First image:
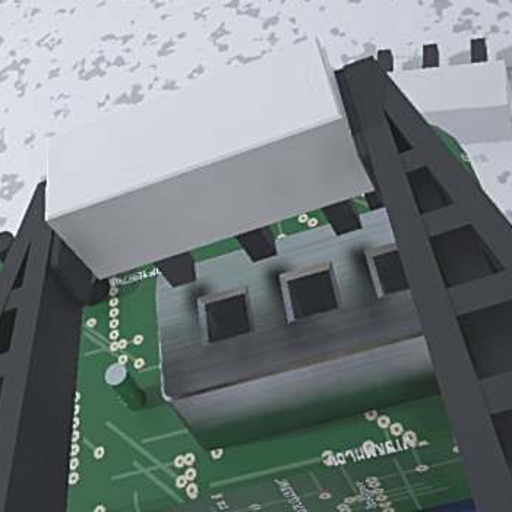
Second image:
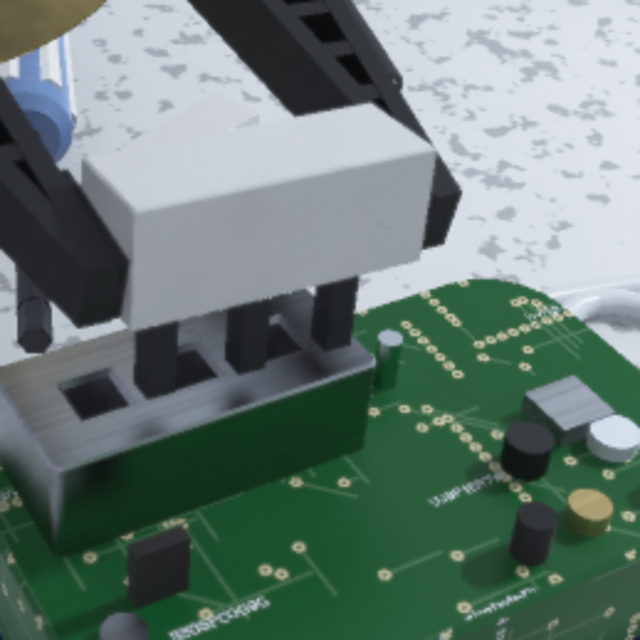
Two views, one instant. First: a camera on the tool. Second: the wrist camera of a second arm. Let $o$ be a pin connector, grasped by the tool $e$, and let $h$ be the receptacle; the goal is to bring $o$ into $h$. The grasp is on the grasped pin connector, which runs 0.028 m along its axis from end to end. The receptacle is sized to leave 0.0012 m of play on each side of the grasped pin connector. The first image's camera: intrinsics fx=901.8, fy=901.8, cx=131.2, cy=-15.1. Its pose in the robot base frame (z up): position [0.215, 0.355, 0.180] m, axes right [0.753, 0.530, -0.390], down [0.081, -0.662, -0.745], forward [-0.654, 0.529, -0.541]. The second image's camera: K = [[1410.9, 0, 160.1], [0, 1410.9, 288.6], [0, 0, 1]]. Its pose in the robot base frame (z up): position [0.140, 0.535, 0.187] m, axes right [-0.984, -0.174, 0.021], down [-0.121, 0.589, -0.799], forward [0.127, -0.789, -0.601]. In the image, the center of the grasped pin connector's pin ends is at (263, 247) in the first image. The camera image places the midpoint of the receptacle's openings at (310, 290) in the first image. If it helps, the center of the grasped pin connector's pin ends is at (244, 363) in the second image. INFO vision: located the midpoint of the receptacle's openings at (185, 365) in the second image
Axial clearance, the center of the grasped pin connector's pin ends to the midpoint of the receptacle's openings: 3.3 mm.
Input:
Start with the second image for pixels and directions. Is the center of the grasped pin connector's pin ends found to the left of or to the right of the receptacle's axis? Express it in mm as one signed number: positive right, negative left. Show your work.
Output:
Leading end at (244, 363), receptacle at (185, 365)
Gap along the axis ≈ 3.3 mm
Pushed straight in, it lands at (243, 384)
Its miss has a component of 58.5 px right
Scale that way ≈ 8.27 px/mm
Offset = 58.5 / 8.27 = 7.1 mm
Answer: +7.1

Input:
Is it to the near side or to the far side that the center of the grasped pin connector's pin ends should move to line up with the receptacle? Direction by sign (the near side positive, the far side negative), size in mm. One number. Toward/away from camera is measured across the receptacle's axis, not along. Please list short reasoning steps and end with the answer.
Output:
The second image: leading end at (244, 363), receptacle at (185, 365)
The first image: leading end at (263, 247), receptacle at (310, 290)
Let g be the gap along the axis, d the offset away from the second image's camera, and s the offset to the right in the second image
s ≈ 7.1 mm
In the second image it looks 0.4 mm out along the axis: 0.77 g + 0.64 d - 0.02 s = 0.4
In the first image it looks 7.6 mm out along the axis: 0.59 g - 0.59 d + 0.55 s = 7.6
Solving: g = 3.2 mm, d = -3.0 mm
Answer: -3.0

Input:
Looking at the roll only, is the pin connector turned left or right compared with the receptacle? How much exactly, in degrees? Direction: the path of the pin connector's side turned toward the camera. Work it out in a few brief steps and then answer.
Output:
Across its leading end, its midline runs from (140, 391) to (342, 337)
Matched to the receptacle, that would run from (140, 392) to (341, 337)
So it's rolled about 1° left
Answer: Left, 1°

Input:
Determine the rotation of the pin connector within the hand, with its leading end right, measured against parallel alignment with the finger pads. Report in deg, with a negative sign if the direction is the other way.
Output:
+1

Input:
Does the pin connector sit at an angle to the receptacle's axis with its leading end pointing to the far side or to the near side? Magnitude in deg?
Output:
Near side, 5°

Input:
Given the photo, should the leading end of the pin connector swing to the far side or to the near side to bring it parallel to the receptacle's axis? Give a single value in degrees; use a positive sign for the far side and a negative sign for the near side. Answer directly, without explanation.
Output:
+5

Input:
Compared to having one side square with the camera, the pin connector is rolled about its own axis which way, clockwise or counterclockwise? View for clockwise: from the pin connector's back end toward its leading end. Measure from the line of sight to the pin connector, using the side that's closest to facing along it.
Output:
Counterclockwise
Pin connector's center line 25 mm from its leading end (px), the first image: (191, 141)
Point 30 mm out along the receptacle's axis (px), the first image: (236, 144)
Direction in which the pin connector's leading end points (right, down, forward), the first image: [0.44, 0.68, 0.58]
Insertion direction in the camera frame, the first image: [0.39, 0.74, 0.54]
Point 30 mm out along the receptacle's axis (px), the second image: (194, 154)
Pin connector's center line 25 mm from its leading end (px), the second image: (260, 176)
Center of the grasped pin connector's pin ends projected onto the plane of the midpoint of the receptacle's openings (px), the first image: (270, 261)

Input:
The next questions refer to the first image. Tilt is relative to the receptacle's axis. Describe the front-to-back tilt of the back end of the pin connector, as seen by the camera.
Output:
Leaning toward the camera
